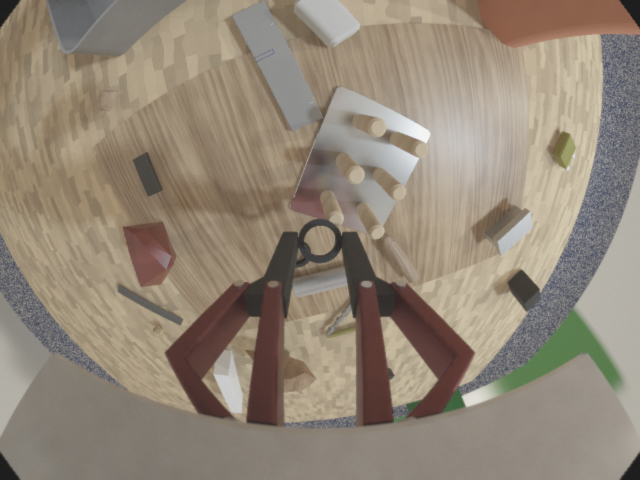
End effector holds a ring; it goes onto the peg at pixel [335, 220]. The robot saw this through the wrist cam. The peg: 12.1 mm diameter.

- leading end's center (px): (319, 240)
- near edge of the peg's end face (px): (334, 215)
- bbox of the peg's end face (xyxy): [329, 215, 341, 226]
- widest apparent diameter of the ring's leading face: 43 px
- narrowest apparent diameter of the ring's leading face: 42 px
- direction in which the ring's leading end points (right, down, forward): [-0.08, -0.20, 0.98]
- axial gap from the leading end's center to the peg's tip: 6.2 mm
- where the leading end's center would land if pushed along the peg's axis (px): (318, 235)
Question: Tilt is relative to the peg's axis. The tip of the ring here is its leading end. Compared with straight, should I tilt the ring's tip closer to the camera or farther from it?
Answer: Closer to the camera.
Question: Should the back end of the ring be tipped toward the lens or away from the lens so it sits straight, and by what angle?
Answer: Away from the lens, 21°
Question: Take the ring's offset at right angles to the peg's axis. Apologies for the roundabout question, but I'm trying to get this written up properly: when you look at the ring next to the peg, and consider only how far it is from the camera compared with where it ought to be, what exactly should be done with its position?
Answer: Move it closer to the camera
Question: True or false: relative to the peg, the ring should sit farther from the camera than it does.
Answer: False
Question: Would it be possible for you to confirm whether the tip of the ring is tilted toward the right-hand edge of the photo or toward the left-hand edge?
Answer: It is tilted toward the left-hand edge.
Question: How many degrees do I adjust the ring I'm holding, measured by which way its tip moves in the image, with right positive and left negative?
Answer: 4°
